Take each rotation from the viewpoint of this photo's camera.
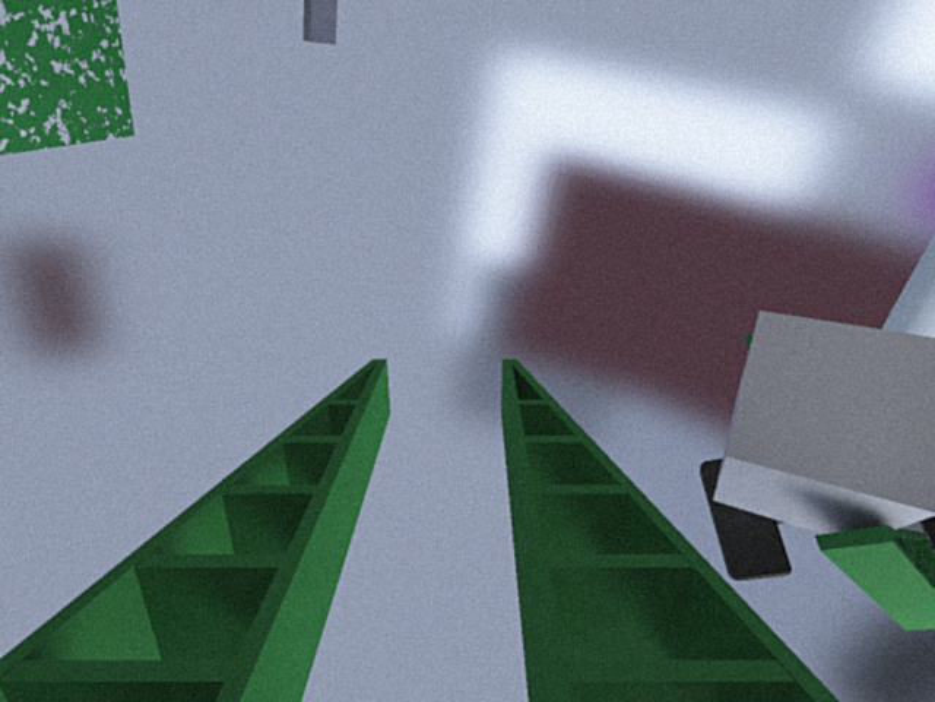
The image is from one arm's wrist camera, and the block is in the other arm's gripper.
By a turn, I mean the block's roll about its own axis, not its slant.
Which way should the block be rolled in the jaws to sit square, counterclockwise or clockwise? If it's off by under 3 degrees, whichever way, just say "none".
Counterclockwise
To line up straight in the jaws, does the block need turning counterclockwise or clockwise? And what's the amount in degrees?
27 degrees counterclockwise
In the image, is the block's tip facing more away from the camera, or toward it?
Toward
